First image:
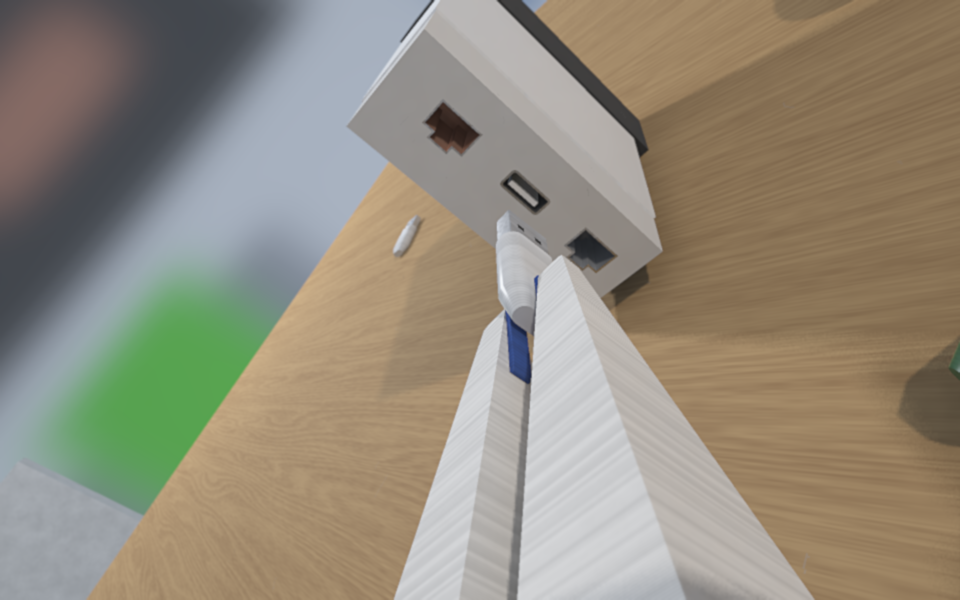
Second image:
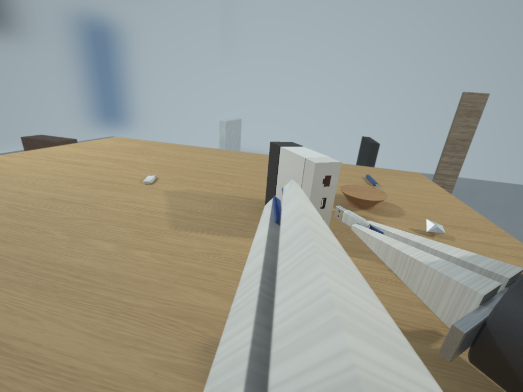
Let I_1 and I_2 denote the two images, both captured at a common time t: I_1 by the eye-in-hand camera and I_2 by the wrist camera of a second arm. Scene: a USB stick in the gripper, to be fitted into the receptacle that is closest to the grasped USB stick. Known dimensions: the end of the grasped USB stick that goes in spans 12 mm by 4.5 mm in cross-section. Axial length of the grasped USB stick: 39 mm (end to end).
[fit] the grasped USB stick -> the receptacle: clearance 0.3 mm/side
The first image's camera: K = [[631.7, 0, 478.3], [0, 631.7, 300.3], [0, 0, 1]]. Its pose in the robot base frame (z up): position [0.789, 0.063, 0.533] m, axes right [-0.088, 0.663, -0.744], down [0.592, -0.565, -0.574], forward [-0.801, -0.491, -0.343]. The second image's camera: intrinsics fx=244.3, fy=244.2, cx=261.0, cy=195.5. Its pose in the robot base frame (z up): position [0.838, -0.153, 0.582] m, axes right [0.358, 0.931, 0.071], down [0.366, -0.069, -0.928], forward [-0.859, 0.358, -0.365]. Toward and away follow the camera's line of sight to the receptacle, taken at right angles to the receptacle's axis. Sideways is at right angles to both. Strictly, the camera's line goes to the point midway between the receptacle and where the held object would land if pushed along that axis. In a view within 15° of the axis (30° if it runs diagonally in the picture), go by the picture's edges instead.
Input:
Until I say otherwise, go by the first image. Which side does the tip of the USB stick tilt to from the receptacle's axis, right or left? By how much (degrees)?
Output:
5° left

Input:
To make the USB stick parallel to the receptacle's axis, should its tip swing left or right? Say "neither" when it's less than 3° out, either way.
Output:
Right

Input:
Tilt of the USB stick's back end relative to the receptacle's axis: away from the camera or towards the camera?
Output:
Towards

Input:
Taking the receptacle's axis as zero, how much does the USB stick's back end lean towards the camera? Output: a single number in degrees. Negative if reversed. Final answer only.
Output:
4

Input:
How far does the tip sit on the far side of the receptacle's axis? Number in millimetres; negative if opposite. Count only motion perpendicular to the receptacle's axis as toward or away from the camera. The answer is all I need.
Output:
-1.0

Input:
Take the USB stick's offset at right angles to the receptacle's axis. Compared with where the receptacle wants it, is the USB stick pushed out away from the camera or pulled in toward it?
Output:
Pulled in

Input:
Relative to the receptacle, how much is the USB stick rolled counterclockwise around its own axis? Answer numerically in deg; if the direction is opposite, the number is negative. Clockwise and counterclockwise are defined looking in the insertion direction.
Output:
2

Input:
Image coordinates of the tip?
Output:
(521, 230)

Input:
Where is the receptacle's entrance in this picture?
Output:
(525, 192)

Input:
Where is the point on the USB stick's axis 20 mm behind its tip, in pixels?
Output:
(526, 272)

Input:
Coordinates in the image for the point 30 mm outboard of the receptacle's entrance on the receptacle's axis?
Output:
(521, 252)

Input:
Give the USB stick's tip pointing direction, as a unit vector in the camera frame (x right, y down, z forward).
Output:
[0.00, -0.53, 0.85]

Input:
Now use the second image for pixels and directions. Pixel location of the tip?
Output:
(336, 210)

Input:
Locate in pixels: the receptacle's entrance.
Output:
(323, 203)

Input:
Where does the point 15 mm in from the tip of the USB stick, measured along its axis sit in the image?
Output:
(347, 217)

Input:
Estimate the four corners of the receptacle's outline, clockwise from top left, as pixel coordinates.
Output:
(322, 198), (326, 197), (324, 208), (320, 208)

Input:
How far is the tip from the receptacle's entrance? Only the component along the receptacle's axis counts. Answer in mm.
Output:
21.8 mm

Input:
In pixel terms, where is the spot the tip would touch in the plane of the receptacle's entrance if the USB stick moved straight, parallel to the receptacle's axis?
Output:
(324, 202)

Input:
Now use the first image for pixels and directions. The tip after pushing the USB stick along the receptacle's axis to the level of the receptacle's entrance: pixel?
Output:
(524, 189)
